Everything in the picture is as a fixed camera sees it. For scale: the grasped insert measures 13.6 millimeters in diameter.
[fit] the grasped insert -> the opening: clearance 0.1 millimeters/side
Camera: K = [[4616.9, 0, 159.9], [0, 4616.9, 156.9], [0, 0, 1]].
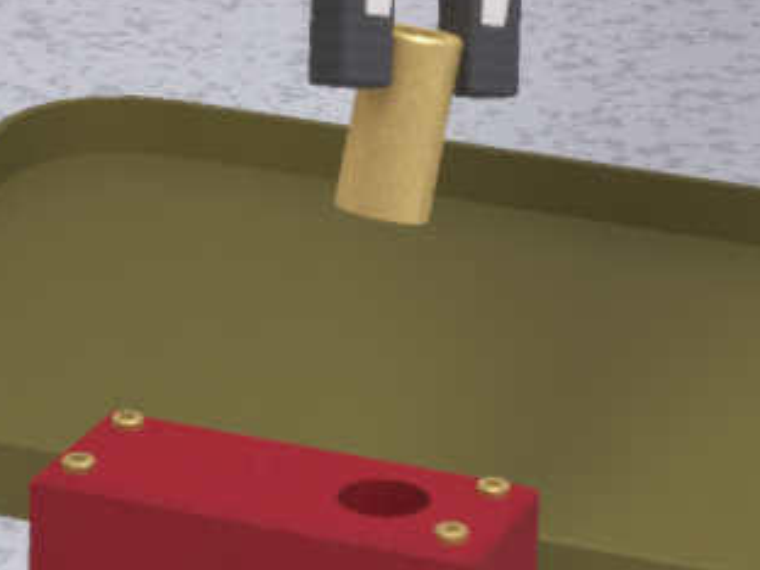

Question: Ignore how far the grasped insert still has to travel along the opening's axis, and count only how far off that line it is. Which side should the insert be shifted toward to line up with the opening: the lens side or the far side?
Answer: the far side
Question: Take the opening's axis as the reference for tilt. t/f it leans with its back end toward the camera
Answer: false
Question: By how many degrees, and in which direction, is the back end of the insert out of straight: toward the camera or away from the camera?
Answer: 11°, away from the camera
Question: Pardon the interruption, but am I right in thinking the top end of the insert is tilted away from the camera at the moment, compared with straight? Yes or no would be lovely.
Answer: Yes
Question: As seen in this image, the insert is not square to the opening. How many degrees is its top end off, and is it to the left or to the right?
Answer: 9 degrees, to the right
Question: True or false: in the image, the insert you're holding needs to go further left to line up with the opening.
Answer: False
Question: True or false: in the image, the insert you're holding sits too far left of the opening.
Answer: True
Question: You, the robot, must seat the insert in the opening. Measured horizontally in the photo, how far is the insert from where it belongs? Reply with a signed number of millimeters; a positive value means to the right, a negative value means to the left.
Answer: -2 mm
